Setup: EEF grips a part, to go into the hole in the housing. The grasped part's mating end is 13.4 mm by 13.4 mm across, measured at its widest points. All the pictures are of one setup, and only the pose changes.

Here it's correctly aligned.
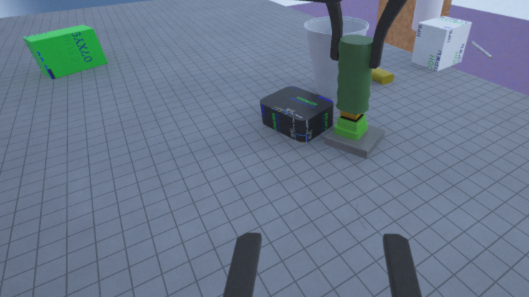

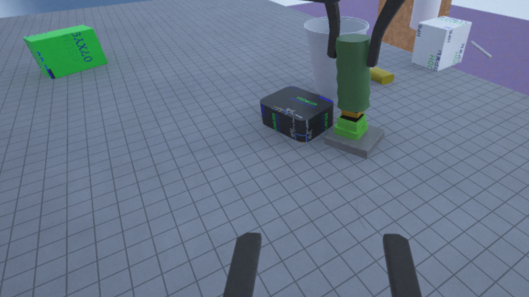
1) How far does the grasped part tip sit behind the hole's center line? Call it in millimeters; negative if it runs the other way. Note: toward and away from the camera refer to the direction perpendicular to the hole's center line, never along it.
1.1
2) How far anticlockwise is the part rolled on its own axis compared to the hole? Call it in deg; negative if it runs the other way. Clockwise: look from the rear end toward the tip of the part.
0
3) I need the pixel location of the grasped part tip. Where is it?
[353, 112]
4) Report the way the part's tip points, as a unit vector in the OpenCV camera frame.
[0.07, 0.83, 0.56]
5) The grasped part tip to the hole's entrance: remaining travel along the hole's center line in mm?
2.3 mm

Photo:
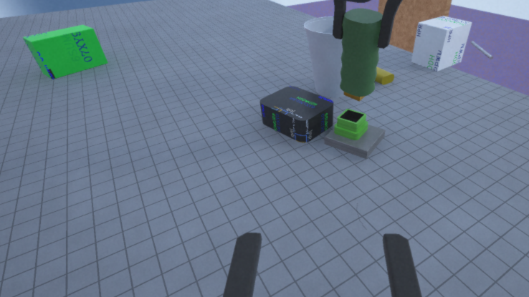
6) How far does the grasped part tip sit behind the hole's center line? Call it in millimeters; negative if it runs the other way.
-3.4
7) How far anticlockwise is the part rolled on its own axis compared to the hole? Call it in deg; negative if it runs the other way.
-6
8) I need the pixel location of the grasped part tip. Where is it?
[356, 94]
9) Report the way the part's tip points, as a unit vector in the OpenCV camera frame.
[0.02, 0.70, 0.71]
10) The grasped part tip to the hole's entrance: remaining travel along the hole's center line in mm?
20.3 mm

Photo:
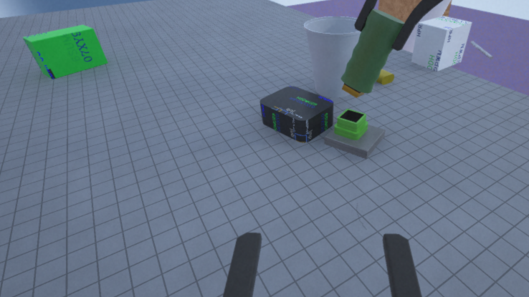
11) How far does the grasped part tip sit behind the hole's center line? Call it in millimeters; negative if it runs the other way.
2.8
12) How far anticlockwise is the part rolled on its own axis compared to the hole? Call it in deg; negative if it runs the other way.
1
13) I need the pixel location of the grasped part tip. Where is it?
[352, 92]
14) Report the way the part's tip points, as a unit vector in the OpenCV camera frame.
[-0.35, 0.77, 0.53]
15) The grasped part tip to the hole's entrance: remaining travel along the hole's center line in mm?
18.8 mm
